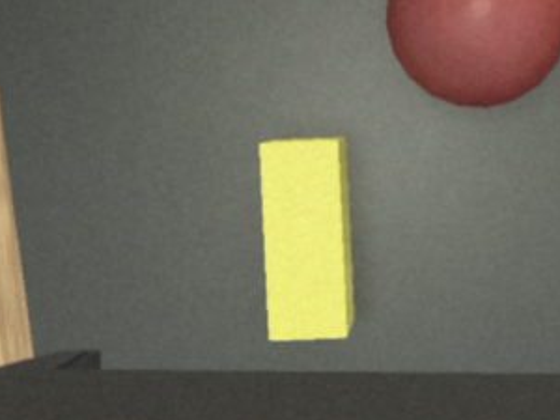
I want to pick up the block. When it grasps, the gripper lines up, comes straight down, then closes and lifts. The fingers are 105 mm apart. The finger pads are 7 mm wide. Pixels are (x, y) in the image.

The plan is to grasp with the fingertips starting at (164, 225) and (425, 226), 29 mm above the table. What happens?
The fingers miss it, and close on air.
